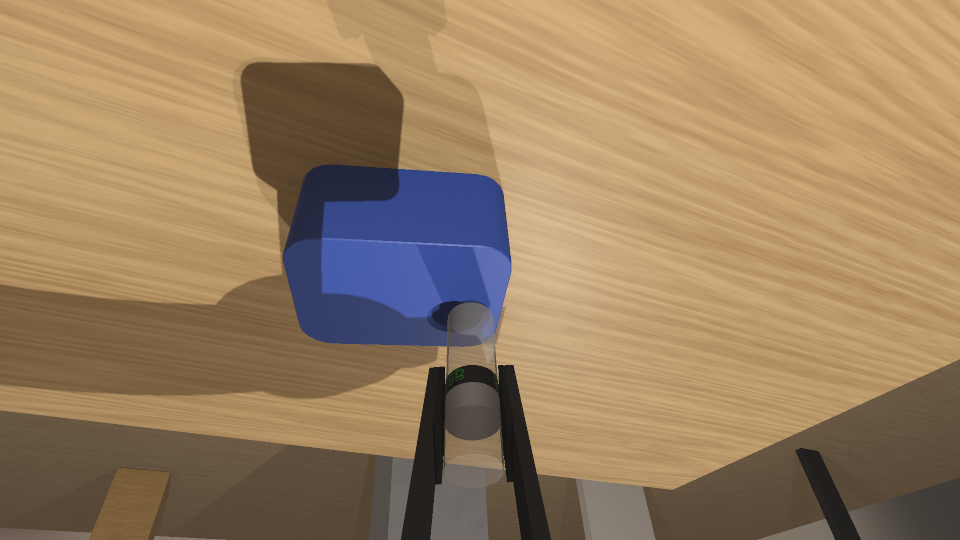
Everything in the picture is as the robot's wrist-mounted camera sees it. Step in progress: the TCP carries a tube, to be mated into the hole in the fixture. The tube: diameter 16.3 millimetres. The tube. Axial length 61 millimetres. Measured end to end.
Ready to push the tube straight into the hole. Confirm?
Not yet. Swing the tube's back end 13° to the far side, pivoting on its tip. Shift the tube 5.9 mm left and 3.0 mm to the far side. Then slide it straight in.
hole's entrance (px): x=454, y=317
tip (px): x=470, y=317
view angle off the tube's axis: 42°
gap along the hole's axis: 2.4 mm
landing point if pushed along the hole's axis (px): x=470, y=312
